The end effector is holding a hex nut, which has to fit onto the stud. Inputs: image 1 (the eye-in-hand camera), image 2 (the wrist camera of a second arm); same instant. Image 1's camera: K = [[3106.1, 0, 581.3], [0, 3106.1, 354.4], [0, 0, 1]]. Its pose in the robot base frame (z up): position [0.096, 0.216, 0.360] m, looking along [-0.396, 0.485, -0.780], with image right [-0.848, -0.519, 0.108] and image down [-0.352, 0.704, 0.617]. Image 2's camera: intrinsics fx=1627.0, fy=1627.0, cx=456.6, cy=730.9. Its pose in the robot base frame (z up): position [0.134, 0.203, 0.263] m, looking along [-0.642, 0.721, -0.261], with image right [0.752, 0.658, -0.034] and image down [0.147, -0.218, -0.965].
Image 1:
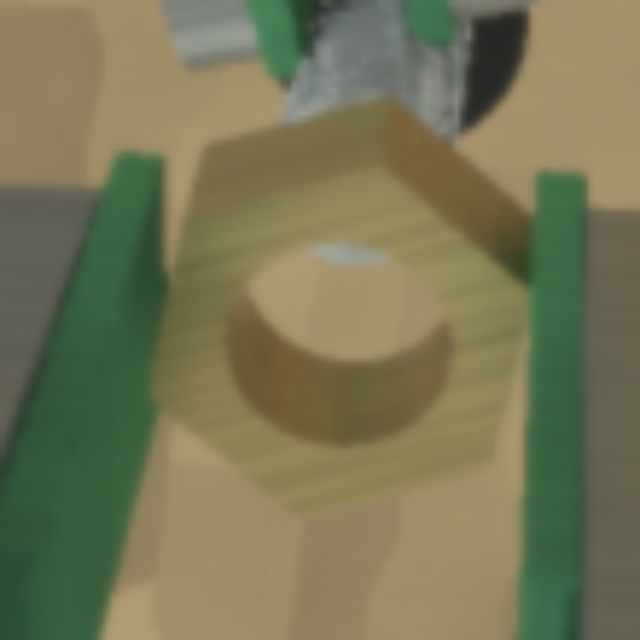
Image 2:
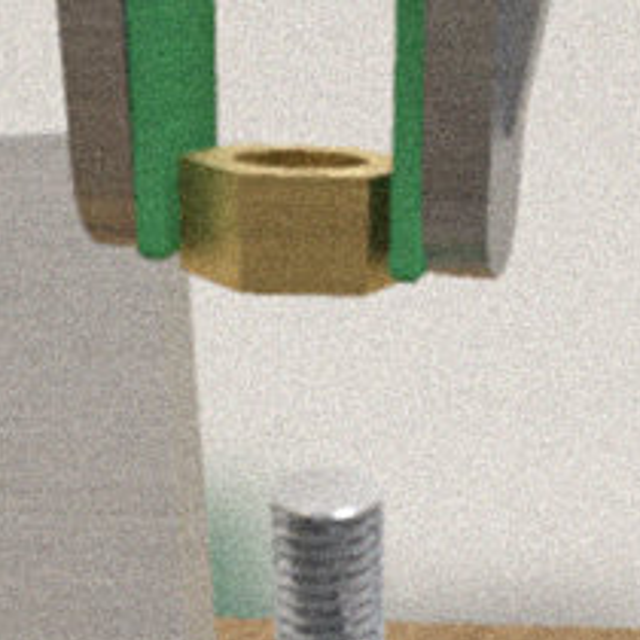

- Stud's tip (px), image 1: [356, 182]
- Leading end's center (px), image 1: [352, 265]
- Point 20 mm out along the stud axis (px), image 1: [316, 347]
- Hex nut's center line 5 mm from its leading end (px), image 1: [342, 324]
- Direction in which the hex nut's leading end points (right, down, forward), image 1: [0.00, -0.46, 0.89]
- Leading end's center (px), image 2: [301, 274]
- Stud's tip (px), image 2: [327, 488]
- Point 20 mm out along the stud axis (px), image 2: [320, 187]
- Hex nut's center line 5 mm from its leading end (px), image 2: [301, 190]
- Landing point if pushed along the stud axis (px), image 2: [307, 496]
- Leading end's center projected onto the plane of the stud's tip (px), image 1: [378, 149]
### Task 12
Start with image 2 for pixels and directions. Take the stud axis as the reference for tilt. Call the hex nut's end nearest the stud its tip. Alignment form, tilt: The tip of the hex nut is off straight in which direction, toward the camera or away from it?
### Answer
The tip is off straight by 6.5° toward the camera.
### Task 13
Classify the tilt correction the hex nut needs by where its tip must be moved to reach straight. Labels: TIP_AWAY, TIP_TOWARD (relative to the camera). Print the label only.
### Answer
TIP_AWAY
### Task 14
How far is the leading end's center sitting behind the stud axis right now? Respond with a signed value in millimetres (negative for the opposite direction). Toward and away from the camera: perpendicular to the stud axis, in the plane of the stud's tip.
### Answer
-1.2
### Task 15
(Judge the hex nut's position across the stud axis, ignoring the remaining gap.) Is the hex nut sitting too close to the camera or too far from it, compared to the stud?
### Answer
Too close
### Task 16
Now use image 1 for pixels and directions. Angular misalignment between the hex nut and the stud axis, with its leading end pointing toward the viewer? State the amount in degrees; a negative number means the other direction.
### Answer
6.5
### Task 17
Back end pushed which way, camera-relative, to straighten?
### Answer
Toward the camera.
